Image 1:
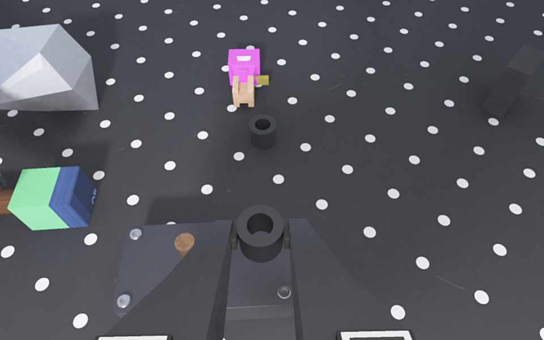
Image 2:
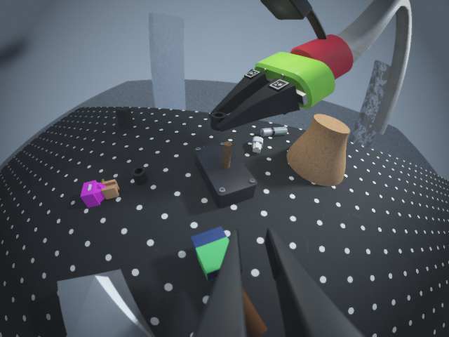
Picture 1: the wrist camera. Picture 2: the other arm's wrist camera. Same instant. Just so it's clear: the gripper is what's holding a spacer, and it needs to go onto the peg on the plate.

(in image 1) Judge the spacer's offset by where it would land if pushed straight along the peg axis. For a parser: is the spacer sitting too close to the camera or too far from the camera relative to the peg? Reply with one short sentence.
It is too close to the camera.
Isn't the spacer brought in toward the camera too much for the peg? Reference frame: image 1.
Yes
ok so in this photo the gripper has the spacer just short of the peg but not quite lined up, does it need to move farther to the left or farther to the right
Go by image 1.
farther to the left
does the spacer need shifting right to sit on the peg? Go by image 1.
no
